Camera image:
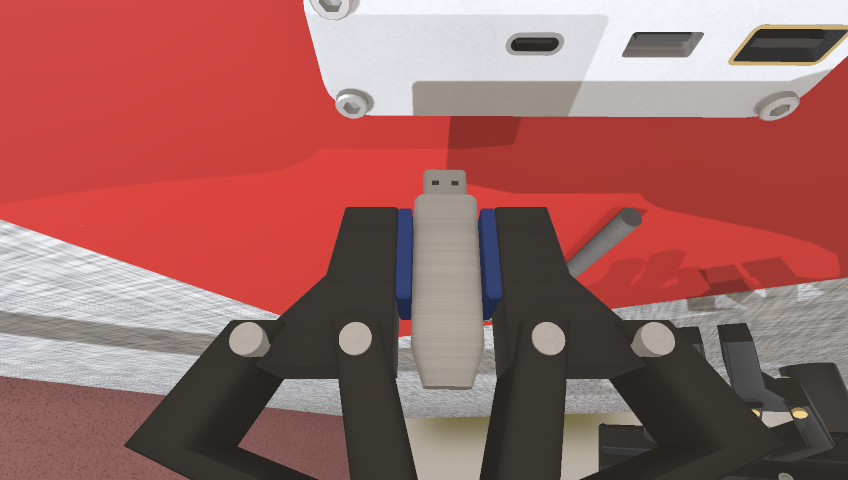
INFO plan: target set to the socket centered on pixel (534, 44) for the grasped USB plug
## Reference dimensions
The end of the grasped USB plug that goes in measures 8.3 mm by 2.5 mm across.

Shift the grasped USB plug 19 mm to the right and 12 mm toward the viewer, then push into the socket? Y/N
Yes. It's already straight, so go ahead.
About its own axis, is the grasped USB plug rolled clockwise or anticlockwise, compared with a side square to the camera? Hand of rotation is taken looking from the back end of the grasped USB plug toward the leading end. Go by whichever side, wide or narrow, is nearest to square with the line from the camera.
clockwise
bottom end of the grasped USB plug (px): [444, 172]
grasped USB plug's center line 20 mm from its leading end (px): [446, 266]
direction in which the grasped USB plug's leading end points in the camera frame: [0.01, -0.89, 0.45]
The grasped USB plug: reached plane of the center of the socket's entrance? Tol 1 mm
no
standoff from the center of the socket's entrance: 17 mm
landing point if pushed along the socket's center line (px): [442, 107]
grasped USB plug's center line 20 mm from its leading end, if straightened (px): [447, 266]
